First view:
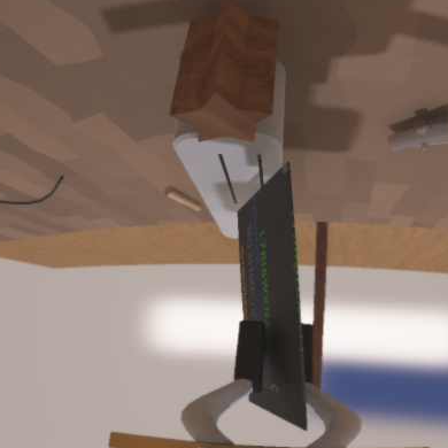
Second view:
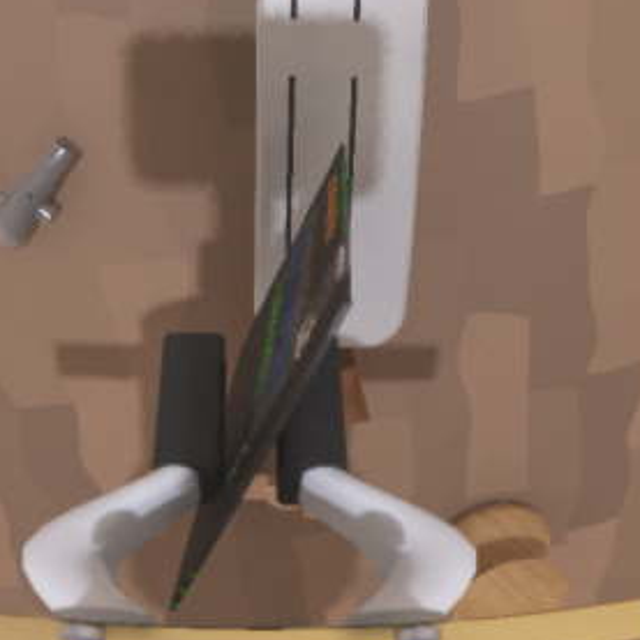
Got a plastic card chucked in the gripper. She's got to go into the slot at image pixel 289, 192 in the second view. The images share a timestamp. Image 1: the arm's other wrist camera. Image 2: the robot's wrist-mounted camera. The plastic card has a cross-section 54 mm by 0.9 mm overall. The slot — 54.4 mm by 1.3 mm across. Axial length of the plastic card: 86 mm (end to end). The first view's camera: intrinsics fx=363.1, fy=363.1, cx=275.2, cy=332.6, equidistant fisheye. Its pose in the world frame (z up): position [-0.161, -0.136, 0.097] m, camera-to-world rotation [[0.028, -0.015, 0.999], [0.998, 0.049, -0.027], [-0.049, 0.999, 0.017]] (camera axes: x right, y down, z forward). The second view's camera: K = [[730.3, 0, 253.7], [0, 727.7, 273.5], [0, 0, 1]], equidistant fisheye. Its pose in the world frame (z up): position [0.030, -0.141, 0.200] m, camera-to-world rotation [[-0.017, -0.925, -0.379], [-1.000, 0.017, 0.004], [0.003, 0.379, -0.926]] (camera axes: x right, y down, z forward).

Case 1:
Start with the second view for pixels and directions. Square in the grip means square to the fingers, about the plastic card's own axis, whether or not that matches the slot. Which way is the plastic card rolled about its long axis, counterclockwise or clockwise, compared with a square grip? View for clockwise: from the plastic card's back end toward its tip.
Clockwise

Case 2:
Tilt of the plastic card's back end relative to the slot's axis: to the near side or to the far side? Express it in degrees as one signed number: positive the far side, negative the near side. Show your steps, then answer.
Tip at (291, 248)
50 mm back along its center line: (272, 350)
If it were straight, that would be at (306, 354)
The difference has a component of 7.9 px to the near side
At about 5.33 px/mm, that's 7.9 / 5.33 = 1.5 mm
Its back end leans asin(1.5 / 50) = 2° that way, so its tip points to the far side
=> -2

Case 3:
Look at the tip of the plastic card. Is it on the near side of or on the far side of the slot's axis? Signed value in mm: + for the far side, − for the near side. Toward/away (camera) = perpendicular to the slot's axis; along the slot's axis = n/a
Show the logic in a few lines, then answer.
The second view: tip at (291, 248), slot at (289, 192)
The first view: tip at (258, 190), slot at (262, 183)
Let g be the gap along the axis, d the offset away from the second view's camera, and s the offset to the right in the second view
s ≈ -1.6 mm
In the second view it looks 12.7 mm out along the axis: 0.28 g + 0.96 d + 0.02 s = 12.7
In the first view it looks 2.7 mm out along the axis: 0.92 g - 0.37 d + 0.09 s = 2.7
Solving: g = 7.5 mm, d = 11.1 mm
=> 11.1

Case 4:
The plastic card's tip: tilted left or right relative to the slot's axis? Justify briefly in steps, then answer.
Tip at (291, 248)
50 mm back along its center line: (272, 350)
If it were straight, that would be at (306, 354)
The difference has a component of 33.2 px left
At about 6.1 px/mm, that's 33.2 / 6.1 = 5.4 mm
Its back end leans asin(5.4 / 50) = 6° that way, so its tip points right
=> Right

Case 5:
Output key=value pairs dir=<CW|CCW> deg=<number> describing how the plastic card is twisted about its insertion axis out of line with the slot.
dir=CW deg=23

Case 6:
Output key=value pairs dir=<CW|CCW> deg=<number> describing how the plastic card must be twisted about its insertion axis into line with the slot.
dir=CCW deg=23
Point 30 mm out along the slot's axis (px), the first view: (257, 251)
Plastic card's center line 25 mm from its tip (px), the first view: (262, 252)
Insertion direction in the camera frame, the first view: [0.05, -1.00, -0.02]
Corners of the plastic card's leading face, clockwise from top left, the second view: (338, 148), (342, 150), (248, 339), (244, 338)
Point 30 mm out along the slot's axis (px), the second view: (297, 234)
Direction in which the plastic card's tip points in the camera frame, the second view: [0.11, -0.37, 0.92]
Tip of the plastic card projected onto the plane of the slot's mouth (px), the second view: (289, 237)
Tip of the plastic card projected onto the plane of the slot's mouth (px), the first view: (260, 172)

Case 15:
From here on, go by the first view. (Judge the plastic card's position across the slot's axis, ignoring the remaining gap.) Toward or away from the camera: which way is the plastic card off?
Toward the camera

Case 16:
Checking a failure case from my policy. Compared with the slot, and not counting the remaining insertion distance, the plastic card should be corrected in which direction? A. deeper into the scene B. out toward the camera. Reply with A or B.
A

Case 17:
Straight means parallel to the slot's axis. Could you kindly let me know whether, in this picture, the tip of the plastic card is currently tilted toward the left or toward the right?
The tip is tilted toward the left.

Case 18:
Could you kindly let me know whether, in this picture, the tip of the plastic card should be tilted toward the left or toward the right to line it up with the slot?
The tip should be tilted toward the right.
